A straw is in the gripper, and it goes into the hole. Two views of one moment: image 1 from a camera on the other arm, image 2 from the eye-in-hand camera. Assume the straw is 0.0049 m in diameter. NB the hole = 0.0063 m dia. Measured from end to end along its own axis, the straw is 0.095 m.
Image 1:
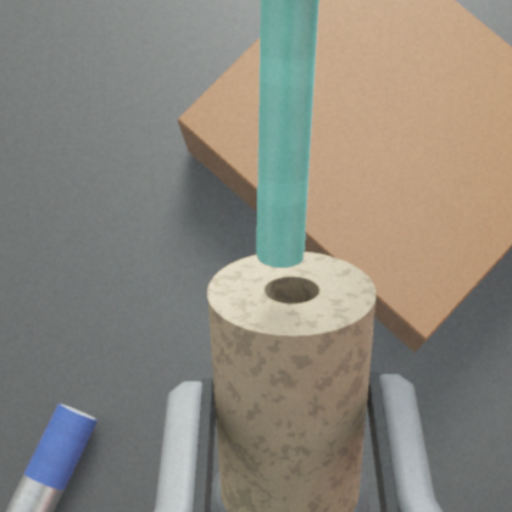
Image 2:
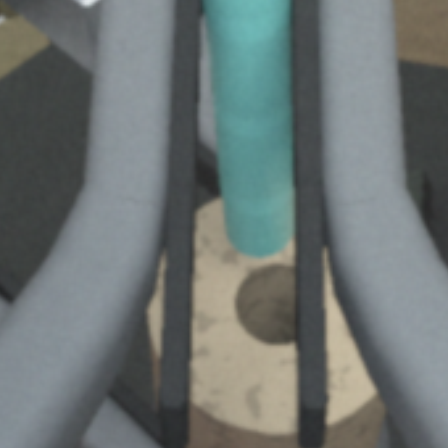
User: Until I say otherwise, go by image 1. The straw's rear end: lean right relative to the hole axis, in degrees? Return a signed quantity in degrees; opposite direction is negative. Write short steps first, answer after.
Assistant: Tip at (280, 256)
20 mm back along its center line: (287, 54)
If it were straight, that would be at (280, 52)
The difference has a component of 7.9 px right
At about 11.39 px/mm, that's 7.9 / 11.39 = 0.7 mm
Its rear end leans asin(0.7 / 20) = 2° that way, so its tip points left
Final answer: +2

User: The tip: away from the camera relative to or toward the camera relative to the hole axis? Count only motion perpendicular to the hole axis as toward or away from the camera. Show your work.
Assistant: Image 1: tip at (280, 256), hole at (291, 289)
Image 2: tip at (259, 225), hole at (278, 304)
Let g be the gap along the axis, d the offset away from image 1's camera, and s the offset to the right in image 1
s ≈ -1.3 mm
In image 1 it looks 3.4 mm out along the axis: 0.87 g + 0.49 d = 3.4
In image 2 it looks 5.3 mm out along the axis: 0.38 g - 0.62 d - 0.69 s = 5.3
Solving: g = 5.9 mm, d = -3.5 mm
Final answer: toward

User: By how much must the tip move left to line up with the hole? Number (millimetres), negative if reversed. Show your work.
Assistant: Tip at (280, 256), hole at (291, 289)
Gap along the axis ≈ 6.0 mm
Pushed straight in, it lands at (280, 305)
Its miss has a component of 11.5 px left
Scale that way ≈ 9.06 px/mm
Offset = 11.5 / 9.06 = 1.3 mm
Final answer: -1.3

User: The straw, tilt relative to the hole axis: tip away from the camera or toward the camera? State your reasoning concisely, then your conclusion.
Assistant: Tip at (280, 256)
20 mm back along its center line: (287, 54)
If it were straight, that would be at (280, 52)
The difference has a component of 1.8 px toward the camera
At about 2.72 px/mm, that's 1.8 / 2.72 = 0.7 mm
Its rear end leans asin(0.7 / 20) = 2° that way, so its tip points away from the camera
Final answer: away
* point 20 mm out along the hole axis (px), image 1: (293, 108)
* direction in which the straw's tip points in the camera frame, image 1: [-0.05, 0.79, 0.61]
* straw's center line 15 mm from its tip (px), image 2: (253, 124)
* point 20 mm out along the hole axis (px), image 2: (288, 180)
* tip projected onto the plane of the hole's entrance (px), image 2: (257, 259)

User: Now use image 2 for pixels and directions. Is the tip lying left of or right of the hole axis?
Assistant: left

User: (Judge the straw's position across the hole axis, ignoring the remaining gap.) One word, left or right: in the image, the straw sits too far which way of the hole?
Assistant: left

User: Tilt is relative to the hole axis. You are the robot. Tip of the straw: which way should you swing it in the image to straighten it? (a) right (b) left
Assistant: b

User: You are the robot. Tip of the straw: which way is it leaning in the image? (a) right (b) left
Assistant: a
